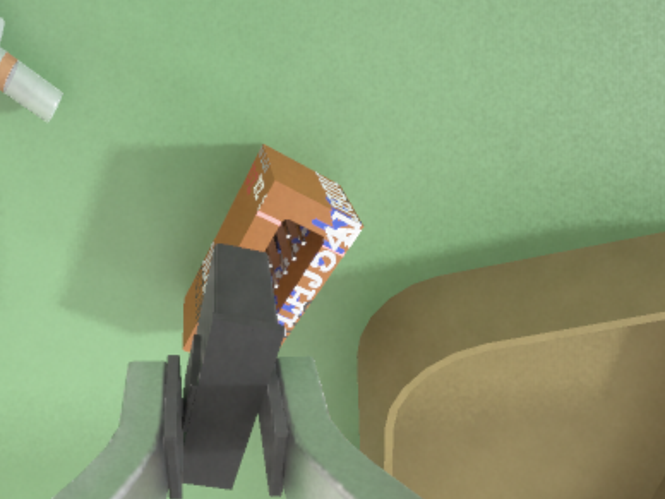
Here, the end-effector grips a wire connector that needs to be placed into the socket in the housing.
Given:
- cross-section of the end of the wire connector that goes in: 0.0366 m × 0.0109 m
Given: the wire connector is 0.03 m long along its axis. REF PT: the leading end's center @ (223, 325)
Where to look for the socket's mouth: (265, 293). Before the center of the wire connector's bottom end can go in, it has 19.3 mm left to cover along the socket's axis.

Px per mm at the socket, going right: 4.0
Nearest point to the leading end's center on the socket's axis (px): (274, 337)
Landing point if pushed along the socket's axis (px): (219, 281)
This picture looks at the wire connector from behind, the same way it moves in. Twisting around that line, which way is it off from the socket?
Counterclockwise.
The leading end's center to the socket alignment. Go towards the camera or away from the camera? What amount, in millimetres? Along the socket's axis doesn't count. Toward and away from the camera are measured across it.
5 mm away
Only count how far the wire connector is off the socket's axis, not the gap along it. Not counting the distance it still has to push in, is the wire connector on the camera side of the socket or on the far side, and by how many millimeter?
On the camera side, 5 mm.
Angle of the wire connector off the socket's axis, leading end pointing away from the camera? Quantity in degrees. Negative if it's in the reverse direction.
1
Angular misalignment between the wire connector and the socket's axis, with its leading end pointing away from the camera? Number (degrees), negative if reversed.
1
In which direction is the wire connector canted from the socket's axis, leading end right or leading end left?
Right
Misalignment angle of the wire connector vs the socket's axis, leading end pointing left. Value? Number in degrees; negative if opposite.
-2
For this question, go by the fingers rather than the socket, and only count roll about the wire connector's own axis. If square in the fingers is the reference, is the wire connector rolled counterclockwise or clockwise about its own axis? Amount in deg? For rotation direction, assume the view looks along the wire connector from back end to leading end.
12° clockwise
